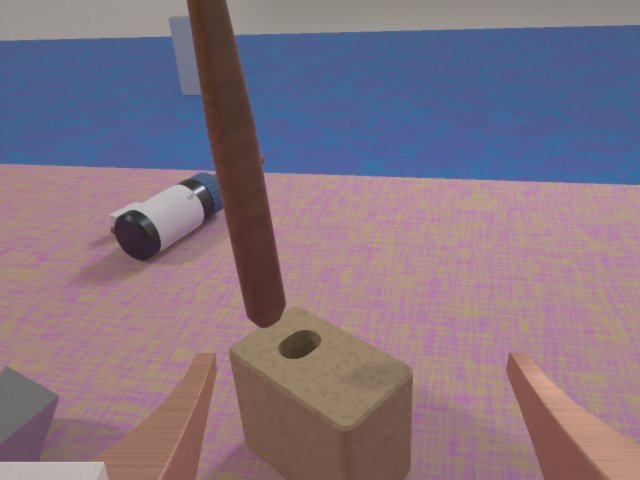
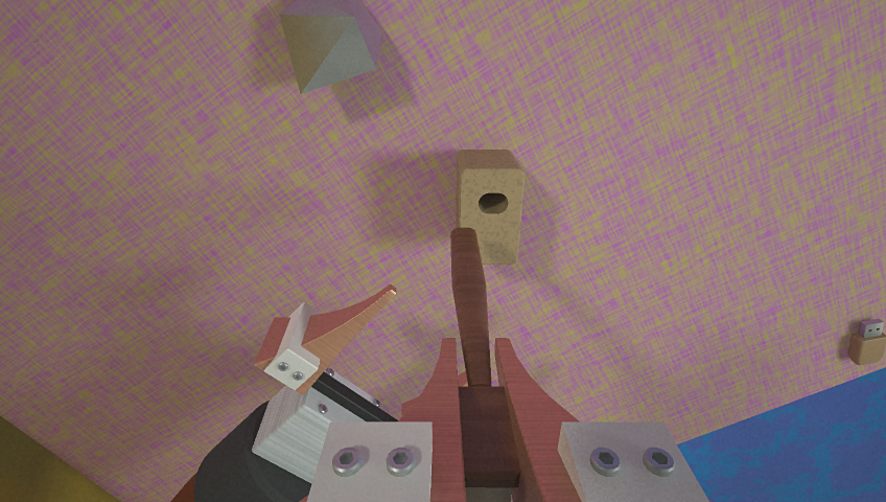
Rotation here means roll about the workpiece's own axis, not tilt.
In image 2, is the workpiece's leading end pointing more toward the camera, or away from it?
away

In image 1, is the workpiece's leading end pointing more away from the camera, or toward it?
away
